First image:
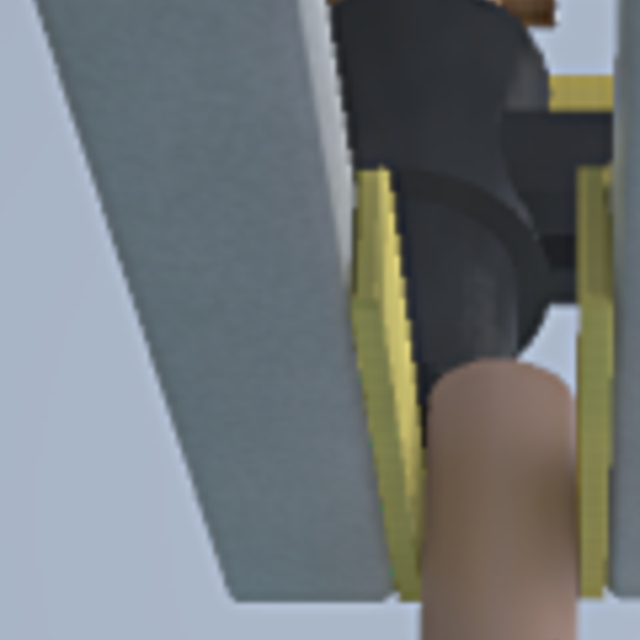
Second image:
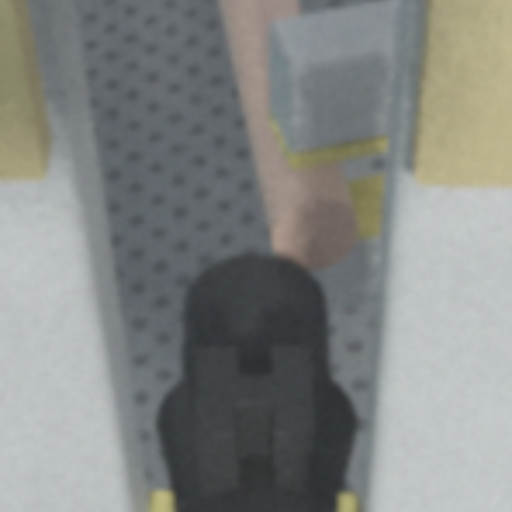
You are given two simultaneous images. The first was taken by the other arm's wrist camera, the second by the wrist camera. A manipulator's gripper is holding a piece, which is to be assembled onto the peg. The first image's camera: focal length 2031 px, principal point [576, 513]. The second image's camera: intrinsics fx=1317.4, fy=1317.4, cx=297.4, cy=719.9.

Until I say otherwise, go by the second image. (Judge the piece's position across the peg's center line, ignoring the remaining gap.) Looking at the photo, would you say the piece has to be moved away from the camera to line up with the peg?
No
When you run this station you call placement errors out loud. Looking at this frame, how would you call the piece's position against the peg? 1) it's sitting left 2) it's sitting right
1
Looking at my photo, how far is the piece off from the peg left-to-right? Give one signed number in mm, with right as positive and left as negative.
-10.5 mm
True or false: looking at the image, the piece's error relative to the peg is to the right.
False
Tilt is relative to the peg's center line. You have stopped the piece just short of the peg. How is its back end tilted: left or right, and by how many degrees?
Left, 8°
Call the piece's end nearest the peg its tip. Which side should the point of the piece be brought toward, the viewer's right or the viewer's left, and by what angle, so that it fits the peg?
The viewer's left, 8°
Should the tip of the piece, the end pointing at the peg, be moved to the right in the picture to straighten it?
No
